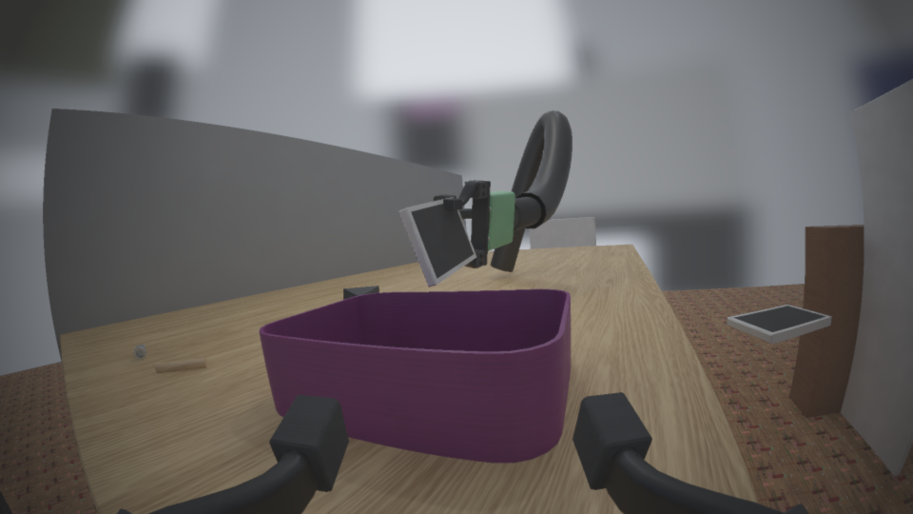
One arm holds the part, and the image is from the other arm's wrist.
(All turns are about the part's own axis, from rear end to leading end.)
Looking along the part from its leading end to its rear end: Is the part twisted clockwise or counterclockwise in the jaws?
counterclockwise
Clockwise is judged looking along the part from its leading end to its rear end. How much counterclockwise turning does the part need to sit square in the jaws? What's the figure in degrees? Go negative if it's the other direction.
-24
